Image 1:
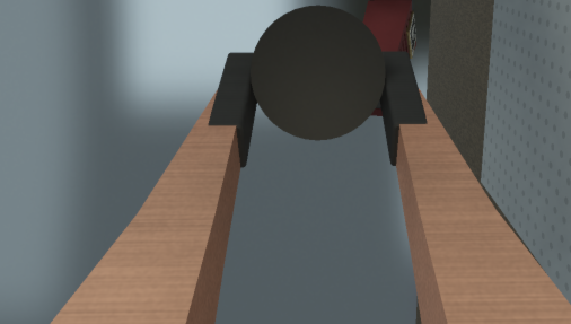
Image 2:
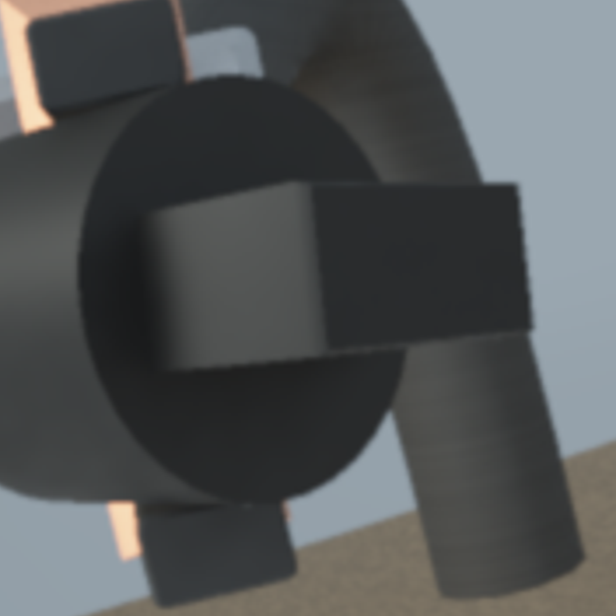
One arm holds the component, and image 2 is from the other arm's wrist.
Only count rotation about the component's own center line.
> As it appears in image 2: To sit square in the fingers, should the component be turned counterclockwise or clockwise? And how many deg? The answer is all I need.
9° counterclockwise
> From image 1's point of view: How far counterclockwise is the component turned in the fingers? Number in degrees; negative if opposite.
9
